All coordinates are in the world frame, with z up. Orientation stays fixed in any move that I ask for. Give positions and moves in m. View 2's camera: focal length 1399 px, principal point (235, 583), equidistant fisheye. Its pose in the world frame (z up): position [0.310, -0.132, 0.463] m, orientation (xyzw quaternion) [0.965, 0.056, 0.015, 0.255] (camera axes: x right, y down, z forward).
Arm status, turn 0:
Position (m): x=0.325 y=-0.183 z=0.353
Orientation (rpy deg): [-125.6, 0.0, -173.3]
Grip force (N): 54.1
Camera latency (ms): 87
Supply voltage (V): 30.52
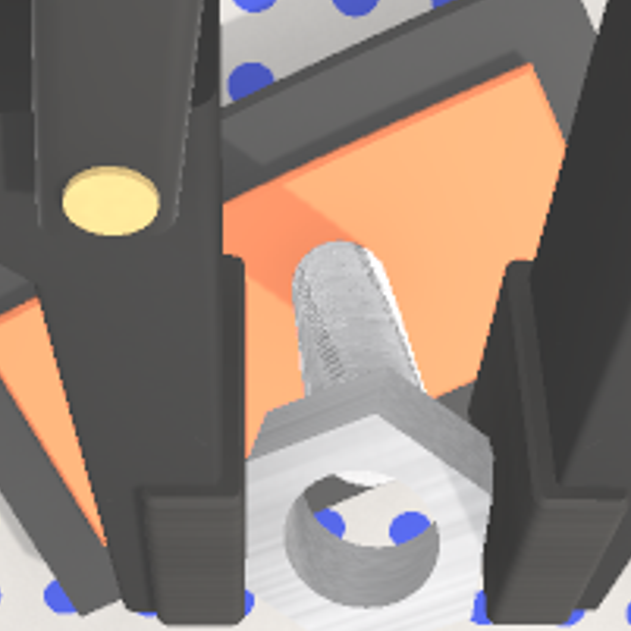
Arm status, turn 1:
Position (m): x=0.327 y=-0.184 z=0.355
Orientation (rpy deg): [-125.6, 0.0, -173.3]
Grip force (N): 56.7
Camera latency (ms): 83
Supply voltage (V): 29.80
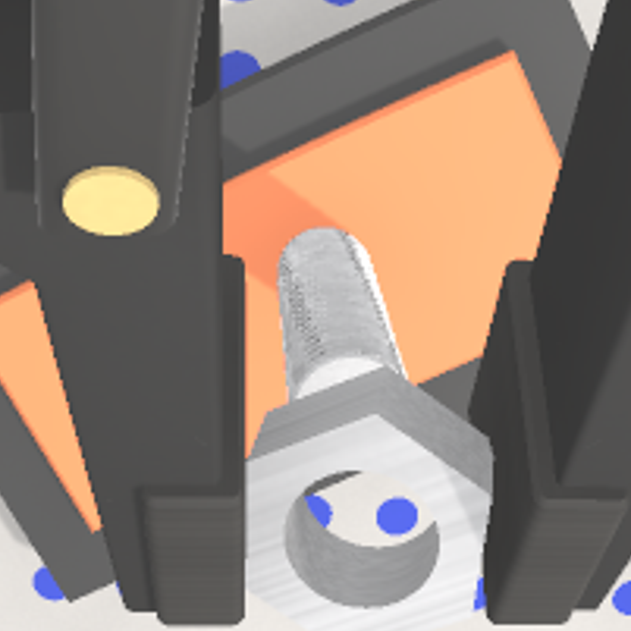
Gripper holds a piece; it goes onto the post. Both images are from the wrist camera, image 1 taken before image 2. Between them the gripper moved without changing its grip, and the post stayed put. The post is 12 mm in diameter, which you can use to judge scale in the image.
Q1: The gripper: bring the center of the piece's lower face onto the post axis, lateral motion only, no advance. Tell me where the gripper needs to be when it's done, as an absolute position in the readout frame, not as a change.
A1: x=0.326 y=-0.183 z=0.355

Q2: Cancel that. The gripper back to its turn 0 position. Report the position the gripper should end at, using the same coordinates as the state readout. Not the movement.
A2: x=0.325 y=-0.183 z=0.353

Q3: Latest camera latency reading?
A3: 83 ms
